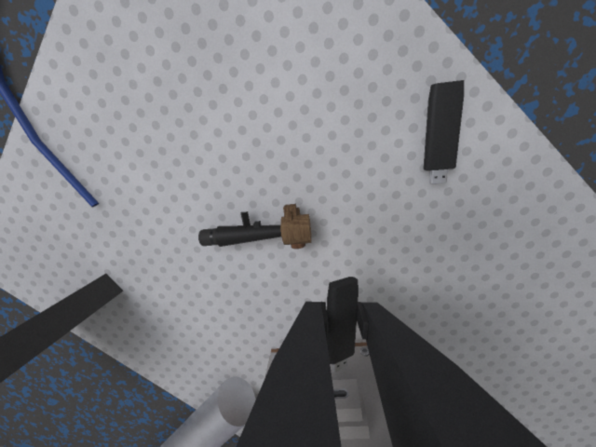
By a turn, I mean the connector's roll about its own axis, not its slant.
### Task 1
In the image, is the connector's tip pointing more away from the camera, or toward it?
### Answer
Away

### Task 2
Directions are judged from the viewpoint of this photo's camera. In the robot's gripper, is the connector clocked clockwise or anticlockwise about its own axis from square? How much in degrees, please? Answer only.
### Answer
29° anticlockwise
